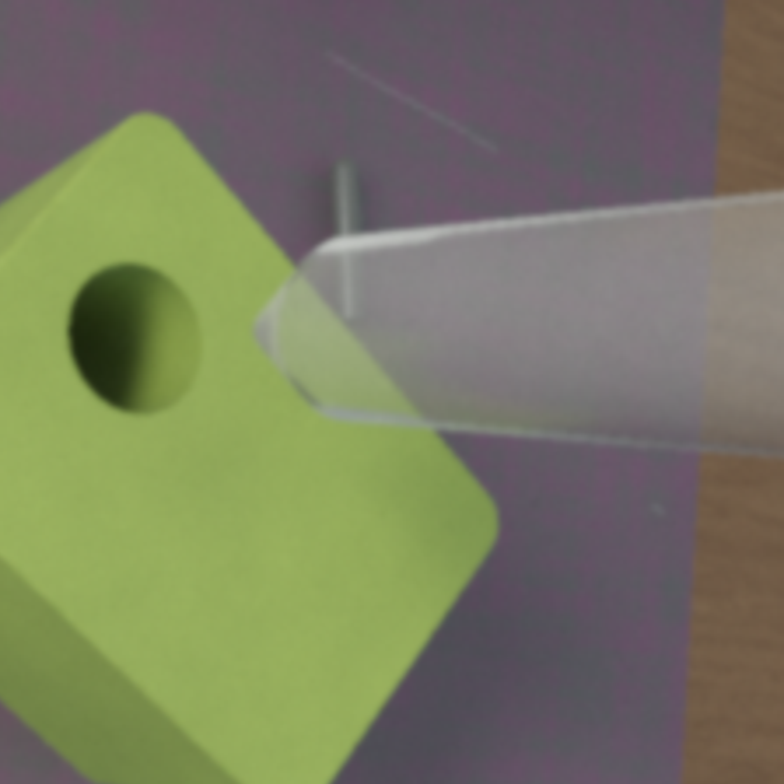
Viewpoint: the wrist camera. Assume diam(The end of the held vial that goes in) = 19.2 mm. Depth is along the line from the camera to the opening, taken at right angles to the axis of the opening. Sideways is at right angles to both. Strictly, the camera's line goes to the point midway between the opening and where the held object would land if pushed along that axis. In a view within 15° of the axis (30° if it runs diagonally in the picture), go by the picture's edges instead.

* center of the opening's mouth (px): (136, 338)
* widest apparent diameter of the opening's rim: 155 px
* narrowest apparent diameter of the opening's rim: 132 px
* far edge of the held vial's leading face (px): (288, 324)
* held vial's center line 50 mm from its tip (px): (568, 328)
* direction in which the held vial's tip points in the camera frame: [-0.49, -0.17, 0.86]
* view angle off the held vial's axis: 31°
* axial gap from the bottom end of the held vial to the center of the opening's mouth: 34.6 mm
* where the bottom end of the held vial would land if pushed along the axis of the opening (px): (135, 377)

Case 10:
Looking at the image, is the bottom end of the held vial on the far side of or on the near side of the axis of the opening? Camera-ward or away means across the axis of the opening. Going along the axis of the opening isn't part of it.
near side

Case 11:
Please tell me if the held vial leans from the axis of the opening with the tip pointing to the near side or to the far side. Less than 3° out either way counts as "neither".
far side

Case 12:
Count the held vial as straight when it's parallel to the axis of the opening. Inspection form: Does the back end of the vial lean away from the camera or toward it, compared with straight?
The back end leans 4° toward the camera.

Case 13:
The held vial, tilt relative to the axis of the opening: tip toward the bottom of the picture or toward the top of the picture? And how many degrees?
up, 9°

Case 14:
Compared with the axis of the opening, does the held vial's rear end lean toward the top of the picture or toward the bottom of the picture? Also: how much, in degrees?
down, 9°
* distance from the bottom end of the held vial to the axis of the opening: 5.2 mm
